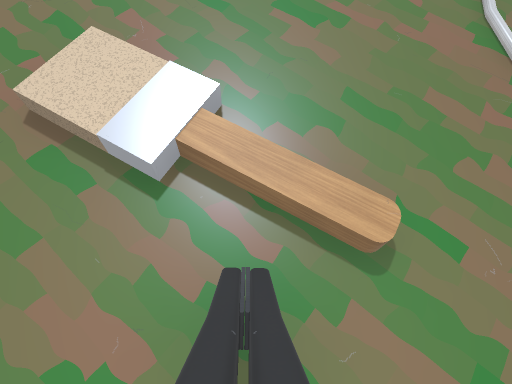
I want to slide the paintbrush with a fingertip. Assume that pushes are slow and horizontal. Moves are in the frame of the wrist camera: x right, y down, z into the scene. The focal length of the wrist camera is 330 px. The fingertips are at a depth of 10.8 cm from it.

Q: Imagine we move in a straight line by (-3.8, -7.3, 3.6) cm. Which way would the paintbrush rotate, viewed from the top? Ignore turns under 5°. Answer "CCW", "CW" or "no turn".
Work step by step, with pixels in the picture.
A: The push goes from (245, 283) to (160, 93).
In the picture, it goes mostly up.
The center of mass is at (178, 125).
The push's line passes through the center of mass.
Pushing up, through the center of mass, slides it with almost no turn.
Answer: no turn
